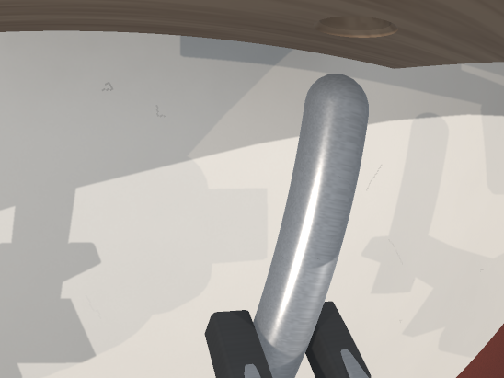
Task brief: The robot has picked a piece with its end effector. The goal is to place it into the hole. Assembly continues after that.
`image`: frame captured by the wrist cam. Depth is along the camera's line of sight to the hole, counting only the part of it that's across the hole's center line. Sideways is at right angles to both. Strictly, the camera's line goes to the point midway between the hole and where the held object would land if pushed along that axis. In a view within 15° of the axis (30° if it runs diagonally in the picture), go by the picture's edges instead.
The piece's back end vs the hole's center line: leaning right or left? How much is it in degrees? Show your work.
Leading end at x=340, y=75
50 mm back along its center line: x=279, y=336
If it were straight, that would be at x=310, y=335
The difference has a component of 28.8 px left
At about 4.79 px/mm, that's 28.8 / 4.79 = 6.0 mm
Its back end leans asin(6.0 / 50) = 7° that way, so its leading end points right
=> Left, 7 deg
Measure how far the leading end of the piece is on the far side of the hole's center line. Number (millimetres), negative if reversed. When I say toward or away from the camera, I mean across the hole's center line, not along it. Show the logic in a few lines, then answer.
Leading end at x=340, y=75, hole at x=355, y=27
Gap along the axis ≈ 8.0 mm
Pushed straight in, it lands at x=339, y=32
Its miss has a component of 4.9 px away from the camera
Scale that way ≈ 1.31 px/mm
Offset = 4.9 / 1.31 = 3.7 mm
=> 3.7
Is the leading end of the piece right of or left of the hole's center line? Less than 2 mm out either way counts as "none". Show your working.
Leading end at x=340, y=75, hole at x=355, y=27
Gap along the axis ≈ 8.0 mm
Pushed straight in, it lands at x=339, y=32
Its miss has a component of 16.7 px left
Scale that way ≈ 5.38 px/mm
Offset = 16.7 / 5.38 = 3.1 mm
=> Left
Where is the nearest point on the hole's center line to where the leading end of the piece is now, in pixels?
x=357, y=73
